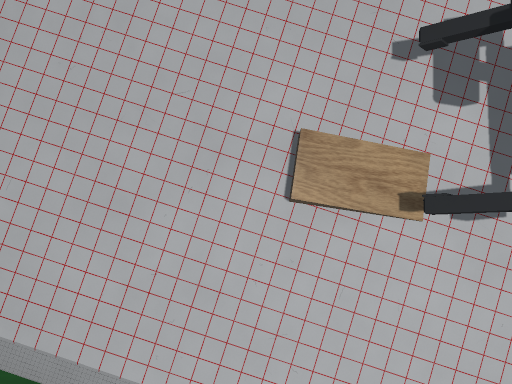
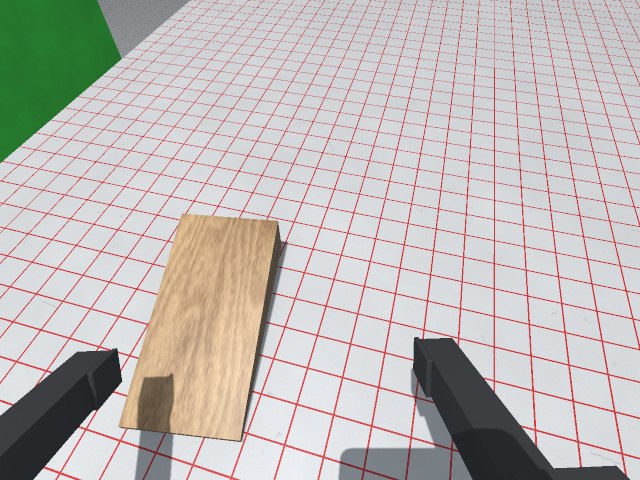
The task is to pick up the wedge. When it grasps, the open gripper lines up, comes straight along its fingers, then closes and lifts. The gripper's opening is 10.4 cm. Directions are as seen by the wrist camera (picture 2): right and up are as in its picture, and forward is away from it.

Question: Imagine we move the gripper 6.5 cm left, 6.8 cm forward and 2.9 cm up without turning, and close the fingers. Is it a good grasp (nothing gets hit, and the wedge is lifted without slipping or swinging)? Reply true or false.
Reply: false
